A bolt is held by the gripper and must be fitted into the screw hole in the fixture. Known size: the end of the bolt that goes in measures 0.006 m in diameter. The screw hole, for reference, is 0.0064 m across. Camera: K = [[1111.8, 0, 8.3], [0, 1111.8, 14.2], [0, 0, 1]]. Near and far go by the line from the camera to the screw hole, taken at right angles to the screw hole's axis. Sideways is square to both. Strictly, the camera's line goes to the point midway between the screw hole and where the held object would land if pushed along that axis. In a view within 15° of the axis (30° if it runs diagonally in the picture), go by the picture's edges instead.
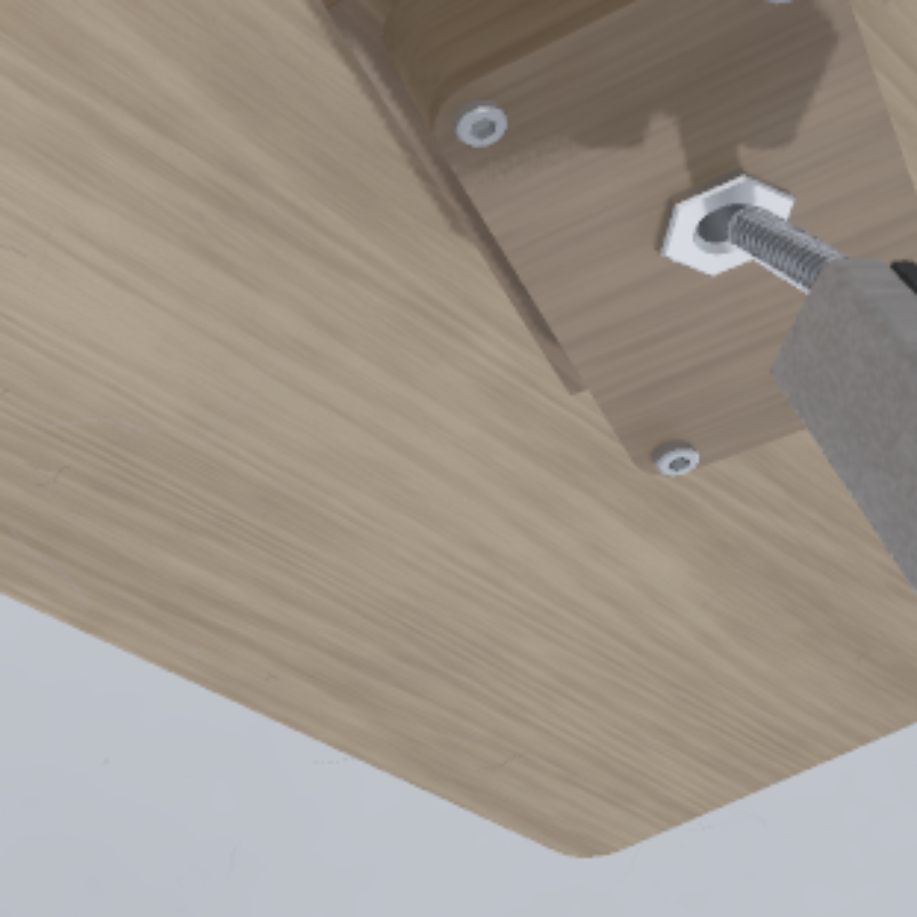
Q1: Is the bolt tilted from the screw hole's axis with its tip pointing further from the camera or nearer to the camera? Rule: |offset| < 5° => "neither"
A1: Further

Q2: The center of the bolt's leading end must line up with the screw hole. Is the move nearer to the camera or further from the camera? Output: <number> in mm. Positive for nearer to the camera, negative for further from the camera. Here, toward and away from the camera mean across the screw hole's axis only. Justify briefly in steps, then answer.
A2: Tip at (749, 227), screw hole at (728, 229)
Gap along the axis ≈ 3.0 mm
Pushed straight in, it lands at (736, 211)
Its miss has a component of 12.1 px nearer to the camera
Scale that way ≈ 5.7 px/mm
Offset = 12.1 / 5.7 = 2.1 mm
Final answer: -2.1

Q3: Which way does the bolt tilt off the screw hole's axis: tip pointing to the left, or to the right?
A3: Left
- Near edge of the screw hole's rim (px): (716, 215)
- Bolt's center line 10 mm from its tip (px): (808, 263)
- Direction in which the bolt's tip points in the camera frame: [-0.02, -0.22, 0.98]
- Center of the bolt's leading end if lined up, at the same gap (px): (741, 245)
